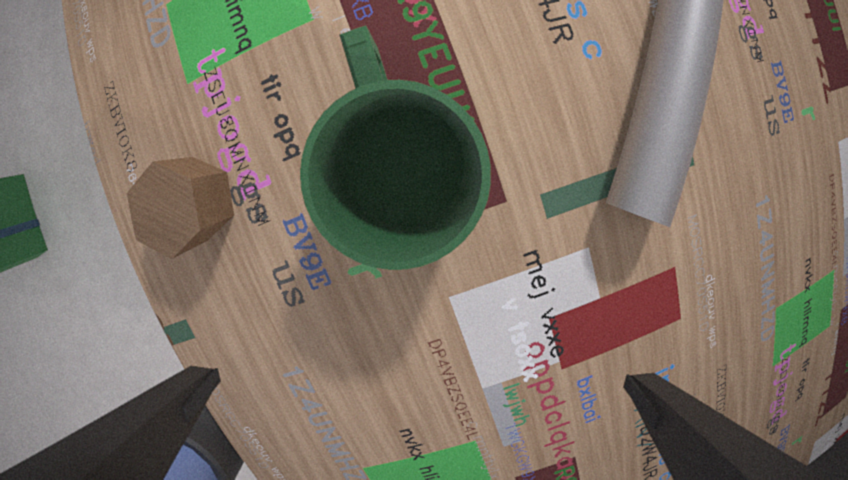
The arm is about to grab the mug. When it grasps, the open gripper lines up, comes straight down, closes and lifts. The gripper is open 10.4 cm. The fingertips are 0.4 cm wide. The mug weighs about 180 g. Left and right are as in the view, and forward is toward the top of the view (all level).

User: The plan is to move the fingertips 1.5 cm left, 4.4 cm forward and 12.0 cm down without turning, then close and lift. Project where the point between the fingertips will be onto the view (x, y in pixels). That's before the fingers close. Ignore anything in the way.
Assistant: [393, 168]

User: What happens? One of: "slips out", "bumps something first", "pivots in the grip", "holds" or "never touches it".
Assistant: holds

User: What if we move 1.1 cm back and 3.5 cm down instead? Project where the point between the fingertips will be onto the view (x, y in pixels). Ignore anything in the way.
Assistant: [422, 358]

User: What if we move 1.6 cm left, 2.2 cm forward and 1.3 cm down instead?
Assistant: [359, 283]

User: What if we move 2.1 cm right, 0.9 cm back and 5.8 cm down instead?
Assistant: [478, 321]

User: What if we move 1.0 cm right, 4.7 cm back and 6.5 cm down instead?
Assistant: [446, 394]
